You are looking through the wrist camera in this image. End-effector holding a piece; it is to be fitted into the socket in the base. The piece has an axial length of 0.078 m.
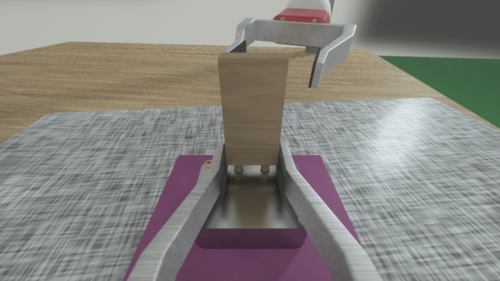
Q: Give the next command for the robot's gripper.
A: It's lined up and straight, so slide it straight in.
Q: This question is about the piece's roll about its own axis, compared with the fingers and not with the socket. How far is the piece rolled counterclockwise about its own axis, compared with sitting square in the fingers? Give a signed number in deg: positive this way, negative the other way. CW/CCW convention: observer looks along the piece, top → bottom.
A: 0
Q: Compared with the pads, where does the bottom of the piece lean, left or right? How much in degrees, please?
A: 0°
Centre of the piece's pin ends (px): (251, 169)
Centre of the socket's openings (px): (251, 169)
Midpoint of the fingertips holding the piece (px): (251, 152)
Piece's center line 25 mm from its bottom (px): (252, 141)
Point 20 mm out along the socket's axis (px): (252, 147)
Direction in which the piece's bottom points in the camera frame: [0.00, 0.81, 0.59]
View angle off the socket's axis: 47°
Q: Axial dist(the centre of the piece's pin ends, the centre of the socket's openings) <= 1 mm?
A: Yes
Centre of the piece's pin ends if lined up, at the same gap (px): (251, 169)
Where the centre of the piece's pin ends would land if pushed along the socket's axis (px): (251, 169)
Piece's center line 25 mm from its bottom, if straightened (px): (252, 141)
